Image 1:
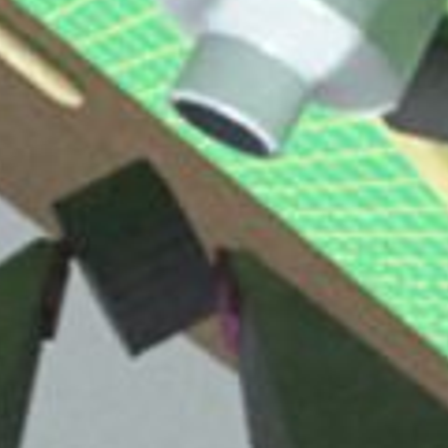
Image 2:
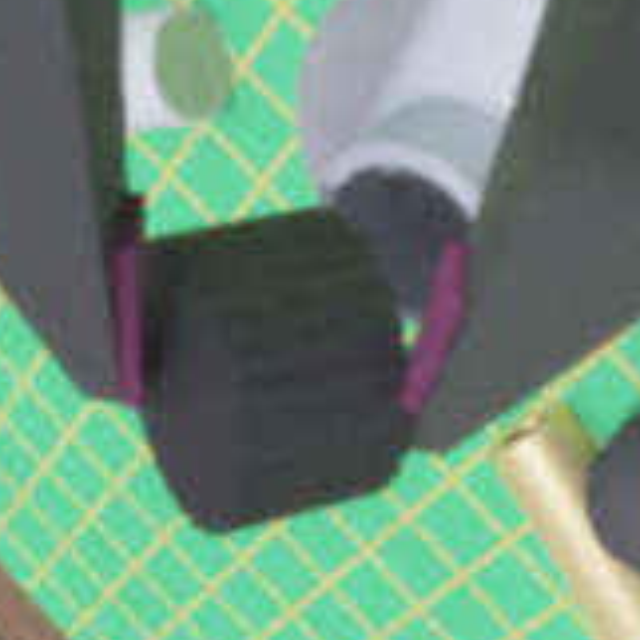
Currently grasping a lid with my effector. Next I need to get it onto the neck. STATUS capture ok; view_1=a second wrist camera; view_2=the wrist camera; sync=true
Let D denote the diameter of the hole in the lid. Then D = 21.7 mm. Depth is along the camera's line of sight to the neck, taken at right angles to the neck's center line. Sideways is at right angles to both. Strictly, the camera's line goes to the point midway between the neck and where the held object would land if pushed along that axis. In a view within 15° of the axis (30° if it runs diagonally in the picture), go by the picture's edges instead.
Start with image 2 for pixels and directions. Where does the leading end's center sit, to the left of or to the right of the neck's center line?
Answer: right
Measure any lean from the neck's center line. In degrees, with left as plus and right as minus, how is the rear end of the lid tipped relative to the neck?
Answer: +30°
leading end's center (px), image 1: (182, 233)
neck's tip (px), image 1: (221, 128)
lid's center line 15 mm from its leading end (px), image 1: (94, 279)
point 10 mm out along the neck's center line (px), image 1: (190, 183)
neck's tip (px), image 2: (405, 239)
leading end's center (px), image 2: (339, 351)
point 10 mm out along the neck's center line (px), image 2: (356, 291)
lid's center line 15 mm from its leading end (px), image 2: (186, 386)
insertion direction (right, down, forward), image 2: [0.58, -0.59, 0.57]
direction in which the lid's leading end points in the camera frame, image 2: [0.93, -0.23, 0.30]
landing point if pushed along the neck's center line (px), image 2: (427, 255)
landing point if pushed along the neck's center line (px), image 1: (235, 136)
